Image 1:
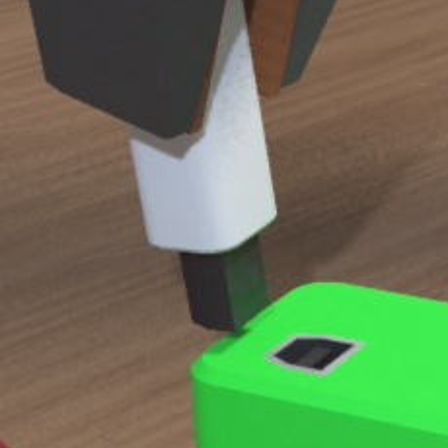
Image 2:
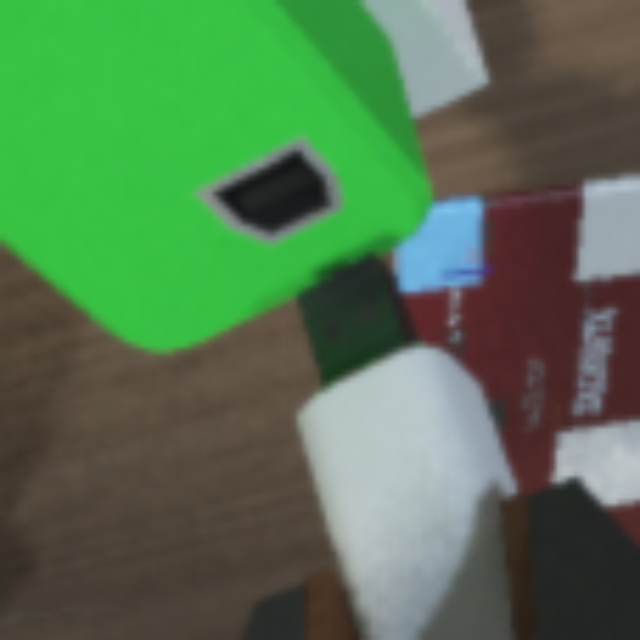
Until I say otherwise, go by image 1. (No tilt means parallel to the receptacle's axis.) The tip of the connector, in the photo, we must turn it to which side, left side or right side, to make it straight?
left
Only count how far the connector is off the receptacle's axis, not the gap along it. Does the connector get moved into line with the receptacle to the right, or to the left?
right
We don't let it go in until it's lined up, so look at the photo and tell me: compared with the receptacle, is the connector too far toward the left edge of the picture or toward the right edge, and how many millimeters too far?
Toward the left edge, 10 mm
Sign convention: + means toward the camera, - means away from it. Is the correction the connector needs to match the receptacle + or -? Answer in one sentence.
The correction is +.
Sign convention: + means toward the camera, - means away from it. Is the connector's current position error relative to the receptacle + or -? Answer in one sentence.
The error is -.
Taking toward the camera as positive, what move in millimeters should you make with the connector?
6 mm
